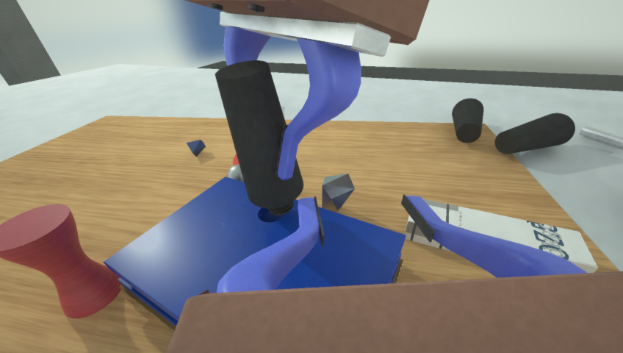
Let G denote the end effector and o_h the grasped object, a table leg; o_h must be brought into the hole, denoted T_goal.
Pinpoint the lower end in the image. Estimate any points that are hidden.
[281, 206]

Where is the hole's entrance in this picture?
[271, 212]

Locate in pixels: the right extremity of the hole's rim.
[285, 210]

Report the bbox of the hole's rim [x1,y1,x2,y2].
[257, 203, 285, 222]

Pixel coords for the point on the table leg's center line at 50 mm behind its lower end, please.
[260, 134]

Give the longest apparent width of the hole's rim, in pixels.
28 px

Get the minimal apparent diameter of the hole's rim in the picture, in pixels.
18 px

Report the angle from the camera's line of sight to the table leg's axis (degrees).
45 degrees

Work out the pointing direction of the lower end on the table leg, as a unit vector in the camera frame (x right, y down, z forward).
[0.12, 0.74, 0.66]

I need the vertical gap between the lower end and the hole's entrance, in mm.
5 mm

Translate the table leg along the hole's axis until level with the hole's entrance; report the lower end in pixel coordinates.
[282, 212]

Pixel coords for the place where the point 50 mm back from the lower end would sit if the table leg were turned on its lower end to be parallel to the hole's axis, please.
[268, 129]

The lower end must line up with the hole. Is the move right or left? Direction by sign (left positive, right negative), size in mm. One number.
6

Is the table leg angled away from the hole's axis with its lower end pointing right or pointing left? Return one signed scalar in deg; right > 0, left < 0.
5

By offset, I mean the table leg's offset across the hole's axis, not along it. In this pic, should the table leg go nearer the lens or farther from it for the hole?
Farther

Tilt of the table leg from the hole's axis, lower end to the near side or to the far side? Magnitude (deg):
far side, 5 degrees

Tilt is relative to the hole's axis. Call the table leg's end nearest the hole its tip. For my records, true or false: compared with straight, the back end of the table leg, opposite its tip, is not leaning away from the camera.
True
